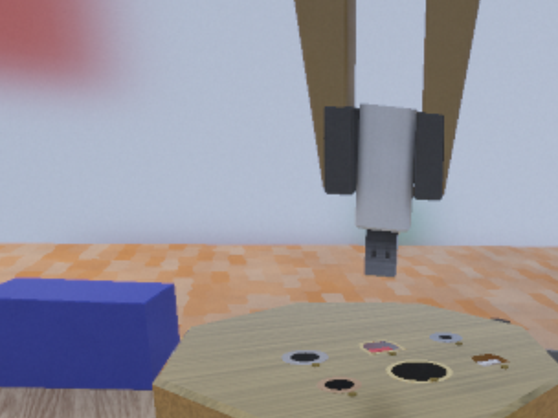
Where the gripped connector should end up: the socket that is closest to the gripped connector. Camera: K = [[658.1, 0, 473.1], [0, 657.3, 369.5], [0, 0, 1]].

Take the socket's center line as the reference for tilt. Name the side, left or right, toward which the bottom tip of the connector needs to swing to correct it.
right
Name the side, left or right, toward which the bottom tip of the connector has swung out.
left
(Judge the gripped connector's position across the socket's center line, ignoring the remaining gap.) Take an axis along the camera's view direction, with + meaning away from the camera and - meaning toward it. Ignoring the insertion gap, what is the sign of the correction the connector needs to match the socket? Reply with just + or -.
-
